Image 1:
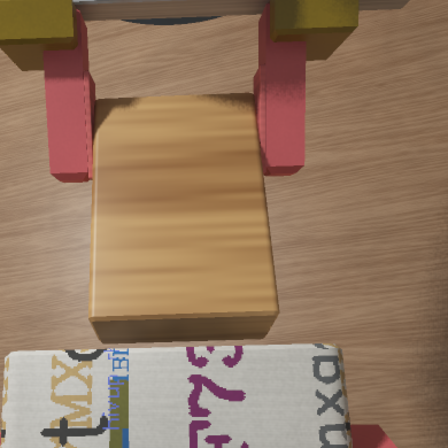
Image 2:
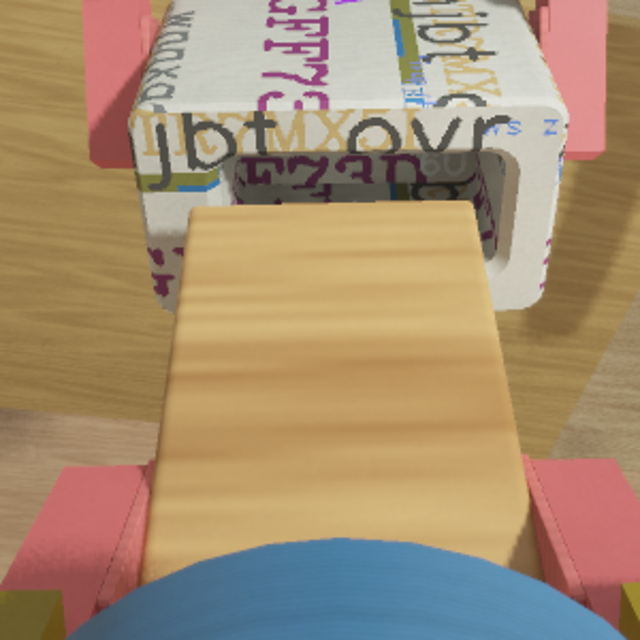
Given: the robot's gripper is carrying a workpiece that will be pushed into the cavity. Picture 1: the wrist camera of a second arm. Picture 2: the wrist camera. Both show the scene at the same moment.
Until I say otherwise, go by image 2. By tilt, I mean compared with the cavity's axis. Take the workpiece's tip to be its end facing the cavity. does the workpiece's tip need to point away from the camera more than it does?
yes
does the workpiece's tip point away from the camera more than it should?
no
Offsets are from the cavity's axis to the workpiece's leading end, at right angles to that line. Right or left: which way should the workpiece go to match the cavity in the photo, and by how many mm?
Right, 5.2 mm
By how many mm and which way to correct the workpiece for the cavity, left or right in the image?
5.2 mm right
